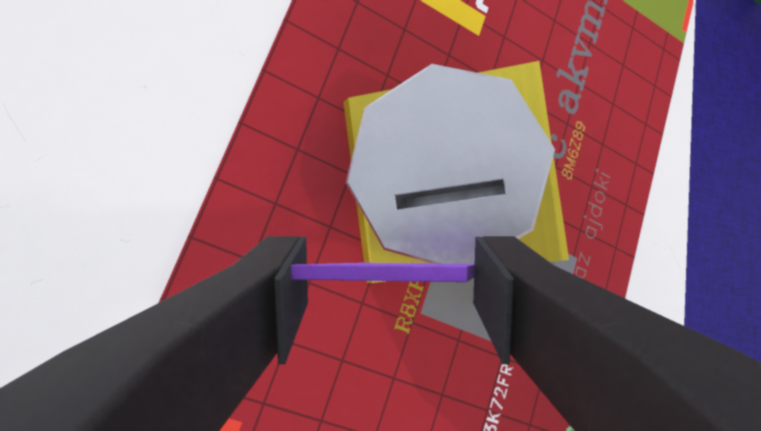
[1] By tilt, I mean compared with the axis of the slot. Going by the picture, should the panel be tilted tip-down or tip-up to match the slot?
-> tip-up
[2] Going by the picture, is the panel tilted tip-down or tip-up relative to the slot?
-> tip-down
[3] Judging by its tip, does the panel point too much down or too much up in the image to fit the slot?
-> down
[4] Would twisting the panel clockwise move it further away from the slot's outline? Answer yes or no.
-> Yes
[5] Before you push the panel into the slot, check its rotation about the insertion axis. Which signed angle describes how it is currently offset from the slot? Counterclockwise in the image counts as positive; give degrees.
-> -7°
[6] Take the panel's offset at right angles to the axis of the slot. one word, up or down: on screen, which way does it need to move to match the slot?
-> up
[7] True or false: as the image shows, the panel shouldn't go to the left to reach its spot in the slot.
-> True
